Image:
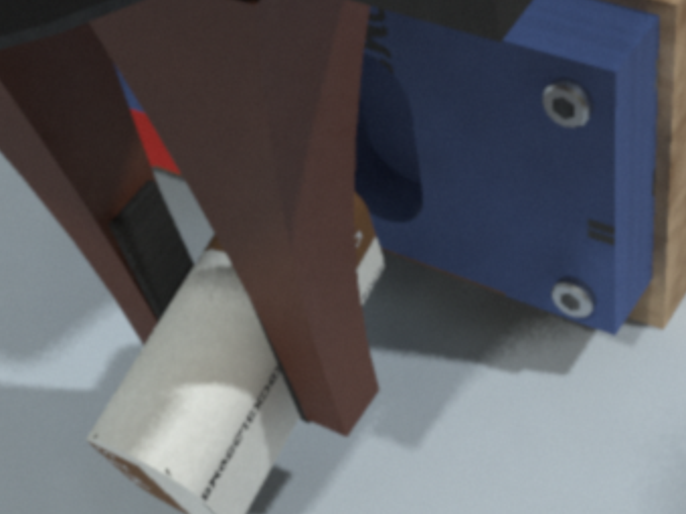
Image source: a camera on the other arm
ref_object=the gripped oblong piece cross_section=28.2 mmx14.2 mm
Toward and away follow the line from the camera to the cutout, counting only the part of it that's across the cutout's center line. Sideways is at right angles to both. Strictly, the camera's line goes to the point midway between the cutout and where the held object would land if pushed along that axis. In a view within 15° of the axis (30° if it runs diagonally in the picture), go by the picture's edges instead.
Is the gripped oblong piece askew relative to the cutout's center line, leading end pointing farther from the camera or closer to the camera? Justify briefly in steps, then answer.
If it were straight, the gripped oblong piece would be seen about 57° from end-on
It's seen about 71° from end-on
Its rear end leans 71 - 57 = 14° farther from the camera, so its leading end points closer to the camera
So: Closer
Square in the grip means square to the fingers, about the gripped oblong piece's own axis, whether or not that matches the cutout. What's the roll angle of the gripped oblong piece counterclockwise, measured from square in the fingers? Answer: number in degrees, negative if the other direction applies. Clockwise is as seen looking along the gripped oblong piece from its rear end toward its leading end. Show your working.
Across its leading end, its midline runs from (275, 193) to (376, 236)
Square in the fingers, that would run from (277, 198) to (374, 232)
So it's rolled about 10° clockwise
So: -10
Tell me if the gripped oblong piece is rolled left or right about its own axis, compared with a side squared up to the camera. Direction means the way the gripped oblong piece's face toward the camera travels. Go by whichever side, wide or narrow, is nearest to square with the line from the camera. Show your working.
Across its leading end, its midline runs from (275, 193) to (376, 236)
Square to the camera, that would run from (274, 185) to (375, 244)
So it's rolled about 22° left
So: Left
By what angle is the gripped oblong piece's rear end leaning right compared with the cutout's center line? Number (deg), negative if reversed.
11
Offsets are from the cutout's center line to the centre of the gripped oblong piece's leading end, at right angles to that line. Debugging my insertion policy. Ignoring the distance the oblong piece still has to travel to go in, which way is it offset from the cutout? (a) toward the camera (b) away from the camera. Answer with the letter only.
a
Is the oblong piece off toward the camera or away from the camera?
toward the camera
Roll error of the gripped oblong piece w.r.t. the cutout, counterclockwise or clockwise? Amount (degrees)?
Clockwise, 10°
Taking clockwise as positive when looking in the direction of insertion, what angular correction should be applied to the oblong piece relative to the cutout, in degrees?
-10°
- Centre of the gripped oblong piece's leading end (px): (325, 215)
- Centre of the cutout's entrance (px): (369, 139)
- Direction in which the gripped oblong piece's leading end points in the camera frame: [0.44, -0.83, 0.35]
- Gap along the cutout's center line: 14.2 mm
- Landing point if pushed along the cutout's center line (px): (387, 146)
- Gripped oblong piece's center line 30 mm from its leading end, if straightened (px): (169, 386)
